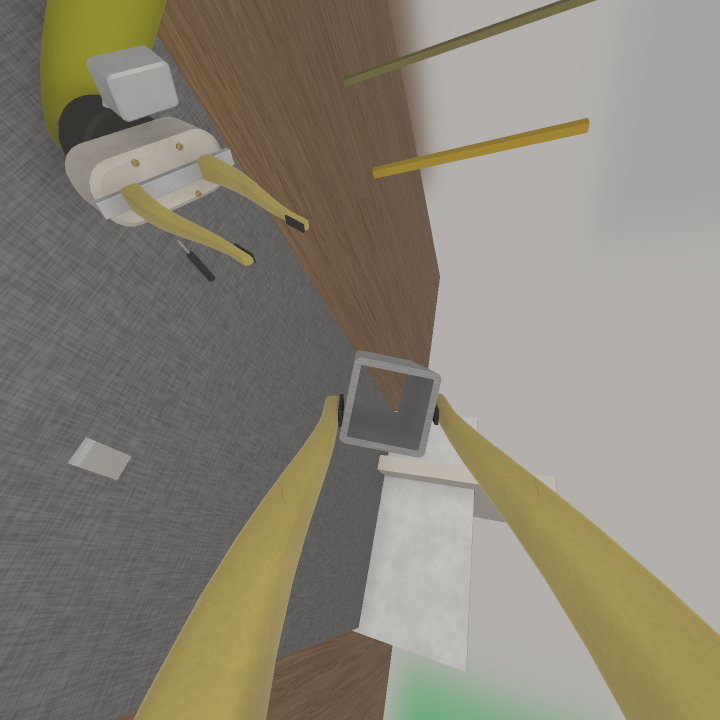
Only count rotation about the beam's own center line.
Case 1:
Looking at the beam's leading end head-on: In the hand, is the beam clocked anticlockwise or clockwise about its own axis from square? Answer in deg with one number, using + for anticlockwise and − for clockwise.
13
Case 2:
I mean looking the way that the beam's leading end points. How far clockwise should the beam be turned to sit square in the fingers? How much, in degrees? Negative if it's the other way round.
-13
